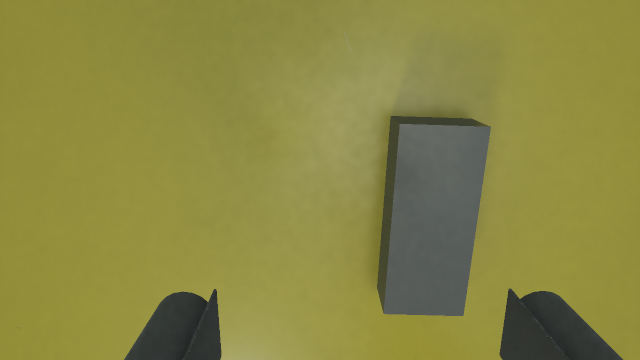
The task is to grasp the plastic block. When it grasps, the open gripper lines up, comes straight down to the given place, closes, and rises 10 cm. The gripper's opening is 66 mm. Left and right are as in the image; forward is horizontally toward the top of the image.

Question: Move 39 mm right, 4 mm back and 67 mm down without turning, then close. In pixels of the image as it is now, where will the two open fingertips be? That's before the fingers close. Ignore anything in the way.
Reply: (359, 227) and (531, 227)

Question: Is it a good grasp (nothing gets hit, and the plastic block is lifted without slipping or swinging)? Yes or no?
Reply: No

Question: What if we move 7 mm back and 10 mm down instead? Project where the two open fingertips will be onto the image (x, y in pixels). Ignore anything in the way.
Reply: (229, 323) and (483, 323)

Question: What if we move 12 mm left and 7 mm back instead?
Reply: (168, 347) and (448, 346)

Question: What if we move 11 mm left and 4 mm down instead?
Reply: (175, 313) and (449, 312)
